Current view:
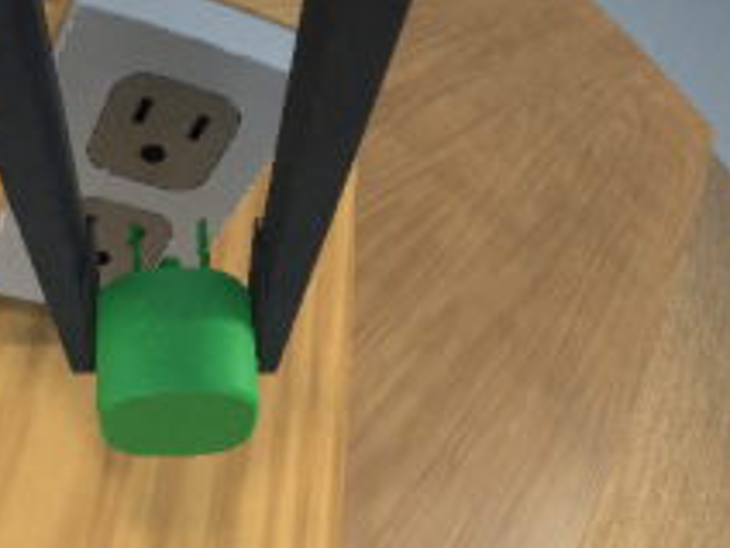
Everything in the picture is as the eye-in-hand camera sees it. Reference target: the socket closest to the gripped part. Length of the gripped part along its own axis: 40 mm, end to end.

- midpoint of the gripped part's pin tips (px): (168,244)
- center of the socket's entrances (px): (162,135)
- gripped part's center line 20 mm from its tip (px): (173,329)
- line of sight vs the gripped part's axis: 53°
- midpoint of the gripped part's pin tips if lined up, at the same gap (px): (156,228)

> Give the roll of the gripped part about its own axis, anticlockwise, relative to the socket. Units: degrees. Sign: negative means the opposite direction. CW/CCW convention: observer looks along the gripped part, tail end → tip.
+22

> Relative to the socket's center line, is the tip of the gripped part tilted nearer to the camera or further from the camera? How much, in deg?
6° nearer

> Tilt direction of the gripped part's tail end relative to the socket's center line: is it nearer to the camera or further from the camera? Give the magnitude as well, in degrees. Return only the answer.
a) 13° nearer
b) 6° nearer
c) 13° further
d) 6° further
d

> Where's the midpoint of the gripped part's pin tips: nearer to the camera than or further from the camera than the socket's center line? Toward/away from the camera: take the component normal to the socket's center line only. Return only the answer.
further

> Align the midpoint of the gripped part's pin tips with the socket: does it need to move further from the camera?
no

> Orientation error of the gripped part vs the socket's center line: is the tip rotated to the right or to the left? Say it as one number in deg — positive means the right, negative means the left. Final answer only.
-5

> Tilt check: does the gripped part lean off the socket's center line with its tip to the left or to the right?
left
